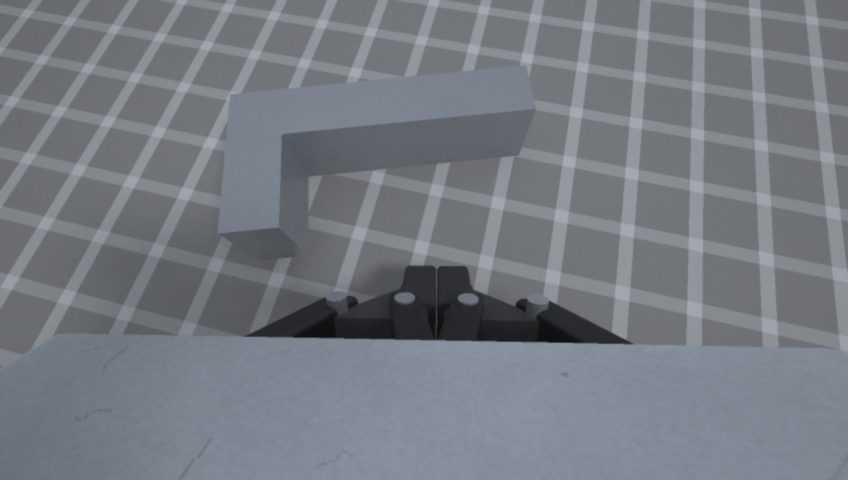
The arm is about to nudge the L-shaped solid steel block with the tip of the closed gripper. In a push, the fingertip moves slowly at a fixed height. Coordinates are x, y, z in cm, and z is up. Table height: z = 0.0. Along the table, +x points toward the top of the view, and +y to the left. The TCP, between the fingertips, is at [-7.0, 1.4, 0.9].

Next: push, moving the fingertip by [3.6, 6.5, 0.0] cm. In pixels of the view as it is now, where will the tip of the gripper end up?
[230, 196]

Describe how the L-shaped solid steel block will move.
It slides, and turns clockwise by about 40° (seen from above).

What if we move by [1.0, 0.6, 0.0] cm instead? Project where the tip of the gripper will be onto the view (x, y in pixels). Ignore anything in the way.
[415, 275]
